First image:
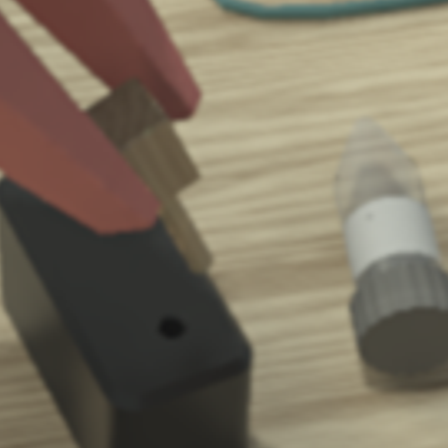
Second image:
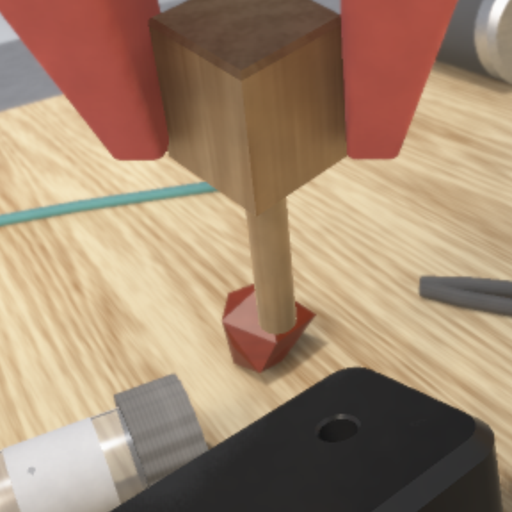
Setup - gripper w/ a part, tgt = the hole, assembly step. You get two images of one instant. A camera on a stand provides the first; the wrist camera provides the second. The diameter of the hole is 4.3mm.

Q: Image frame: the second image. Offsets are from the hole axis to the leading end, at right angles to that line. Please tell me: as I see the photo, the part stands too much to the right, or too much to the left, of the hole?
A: Too much to the left
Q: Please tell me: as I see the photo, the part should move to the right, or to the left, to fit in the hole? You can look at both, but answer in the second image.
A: To the right
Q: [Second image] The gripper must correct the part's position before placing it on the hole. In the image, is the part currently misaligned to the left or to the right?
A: To the left
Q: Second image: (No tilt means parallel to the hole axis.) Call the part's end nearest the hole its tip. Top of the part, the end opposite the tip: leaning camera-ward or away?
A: Camera-ward
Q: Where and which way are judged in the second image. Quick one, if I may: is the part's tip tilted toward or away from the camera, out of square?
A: Away
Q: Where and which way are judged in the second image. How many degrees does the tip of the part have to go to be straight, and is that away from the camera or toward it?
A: 20°, toward the camera
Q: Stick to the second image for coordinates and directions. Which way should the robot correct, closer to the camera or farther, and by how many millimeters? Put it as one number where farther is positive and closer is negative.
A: -4.1 mm
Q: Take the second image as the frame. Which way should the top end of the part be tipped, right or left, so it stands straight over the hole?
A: It should be tipped left.
